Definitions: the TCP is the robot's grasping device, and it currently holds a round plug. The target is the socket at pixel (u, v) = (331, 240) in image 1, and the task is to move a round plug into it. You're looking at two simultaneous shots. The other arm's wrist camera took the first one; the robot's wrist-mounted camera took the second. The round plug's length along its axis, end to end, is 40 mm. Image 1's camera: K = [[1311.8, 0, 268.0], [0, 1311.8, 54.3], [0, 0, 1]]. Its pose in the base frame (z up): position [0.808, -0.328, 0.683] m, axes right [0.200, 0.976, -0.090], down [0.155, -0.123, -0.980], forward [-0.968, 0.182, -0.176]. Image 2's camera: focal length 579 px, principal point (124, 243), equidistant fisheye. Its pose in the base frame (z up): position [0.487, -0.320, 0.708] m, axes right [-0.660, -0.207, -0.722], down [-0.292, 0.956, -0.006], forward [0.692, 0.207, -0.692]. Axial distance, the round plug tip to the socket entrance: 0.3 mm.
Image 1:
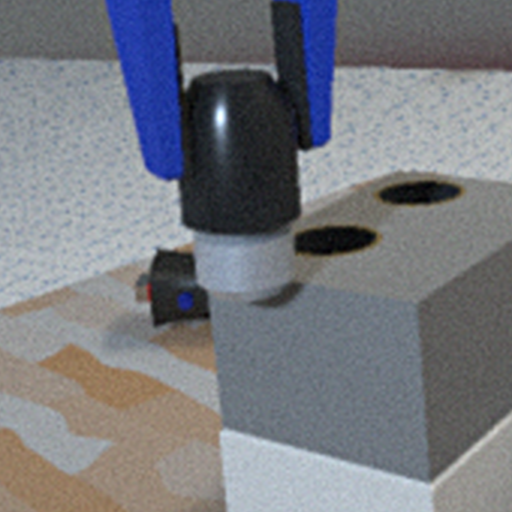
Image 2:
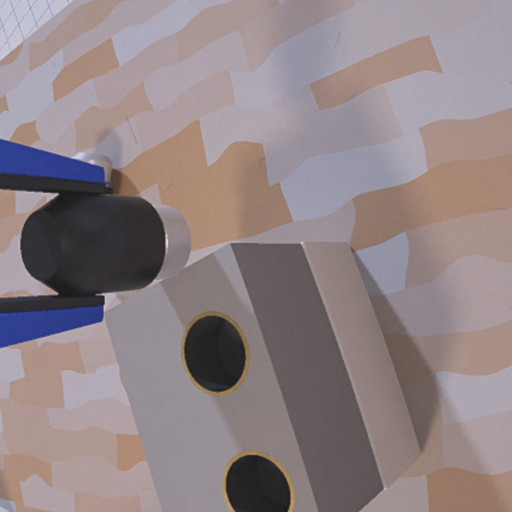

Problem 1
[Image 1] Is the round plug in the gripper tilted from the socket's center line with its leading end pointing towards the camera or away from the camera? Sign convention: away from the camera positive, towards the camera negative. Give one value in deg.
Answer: -1
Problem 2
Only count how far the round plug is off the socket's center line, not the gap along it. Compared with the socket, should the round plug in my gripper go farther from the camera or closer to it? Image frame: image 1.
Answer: It should go farther from the camera.
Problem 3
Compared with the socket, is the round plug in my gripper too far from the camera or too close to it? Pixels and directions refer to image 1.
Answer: It's too close to the camera.
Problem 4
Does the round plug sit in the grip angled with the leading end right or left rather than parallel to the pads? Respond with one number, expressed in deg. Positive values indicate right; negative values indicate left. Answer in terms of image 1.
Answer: -1
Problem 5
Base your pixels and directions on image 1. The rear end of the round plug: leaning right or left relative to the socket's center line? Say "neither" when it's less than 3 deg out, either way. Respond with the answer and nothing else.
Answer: neither
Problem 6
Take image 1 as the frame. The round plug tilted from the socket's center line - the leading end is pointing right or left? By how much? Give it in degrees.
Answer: Left, 1 deg
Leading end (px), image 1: (247, 289)
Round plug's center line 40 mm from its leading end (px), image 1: (230, 77)
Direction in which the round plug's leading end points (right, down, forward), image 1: [0.07, 0.98, 0.16]
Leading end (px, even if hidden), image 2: (170, 242)
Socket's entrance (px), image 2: (213, 353)
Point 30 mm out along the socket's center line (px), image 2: (122, 373)
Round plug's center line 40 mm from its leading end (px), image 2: (40, 245)
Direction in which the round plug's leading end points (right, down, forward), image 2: [0.72, -0.02, 0.70]
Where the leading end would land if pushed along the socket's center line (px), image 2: (170, 242)
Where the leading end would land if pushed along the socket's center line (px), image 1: (247, 291)
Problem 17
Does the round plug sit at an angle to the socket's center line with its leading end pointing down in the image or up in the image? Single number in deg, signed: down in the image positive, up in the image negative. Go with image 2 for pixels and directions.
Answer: -1
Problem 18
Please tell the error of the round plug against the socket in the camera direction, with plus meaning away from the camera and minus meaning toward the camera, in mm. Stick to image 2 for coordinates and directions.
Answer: +10.3 mm
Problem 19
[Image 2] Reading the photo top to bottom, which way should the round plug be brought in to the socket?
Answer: Toward the bottom
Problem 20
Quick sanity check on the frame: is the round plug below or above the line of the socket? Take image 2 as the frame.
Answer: Above
